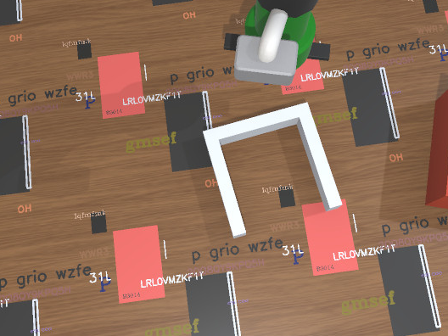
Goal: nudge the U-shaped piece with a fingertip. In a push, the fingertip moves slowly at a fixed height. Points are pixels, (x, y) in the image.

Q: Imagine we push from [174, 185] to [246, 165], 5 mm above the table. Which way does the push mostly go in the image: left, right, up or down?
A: right

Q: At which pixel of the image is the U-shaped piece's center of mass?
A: [266, 157]

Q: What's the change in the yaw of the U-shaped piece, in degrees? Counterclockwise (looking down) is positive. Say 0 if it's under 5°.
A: 0
